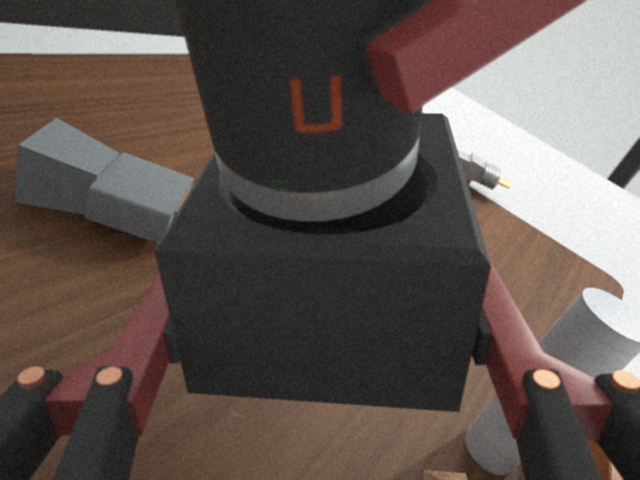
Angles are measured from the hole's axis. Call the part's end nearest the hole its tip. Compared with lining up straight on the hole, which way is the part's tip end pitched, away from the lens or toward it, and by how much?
Away from the lens, 15°

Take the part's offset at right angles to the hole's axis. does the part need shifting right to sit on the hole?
yes

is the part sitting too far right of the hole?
no

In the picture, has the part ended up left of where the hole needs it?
Yes

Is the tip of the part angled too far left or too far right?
Too far right

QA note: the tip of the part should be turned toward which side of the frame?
Left

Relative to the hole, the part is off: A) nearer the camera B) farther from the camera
A

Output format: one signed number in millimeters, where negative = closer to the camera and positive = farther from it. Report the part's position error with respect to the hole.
-1
